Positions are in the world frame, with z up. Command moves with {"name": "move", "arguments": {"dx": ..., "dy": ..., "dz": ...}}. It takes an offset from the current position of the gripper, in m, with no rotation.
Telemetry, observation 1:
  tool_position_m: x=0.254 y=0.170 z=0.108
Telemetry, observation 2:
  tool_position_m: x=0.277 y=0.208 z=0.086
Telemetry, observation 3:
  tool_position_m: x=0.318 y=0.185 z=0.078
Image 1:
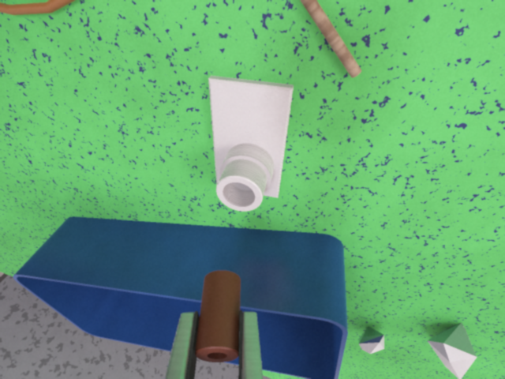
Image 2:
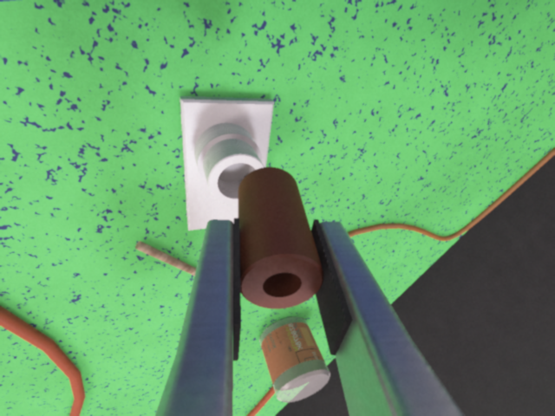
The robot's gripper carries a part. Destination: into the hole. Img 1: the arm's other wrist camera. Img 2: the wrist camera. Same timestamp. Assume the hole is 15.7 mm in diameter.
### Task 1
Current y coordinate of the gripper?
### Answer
0.185 m

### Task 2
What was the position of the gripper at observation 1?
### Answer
x=0.254 y=0.170 z=0.108

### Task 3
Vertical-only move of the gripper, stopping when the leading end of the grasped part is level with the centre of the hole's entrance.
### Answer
{"name": "move", "arguments": {"dx": 0.000, "dy": 0.000, "dz": -0.034}}
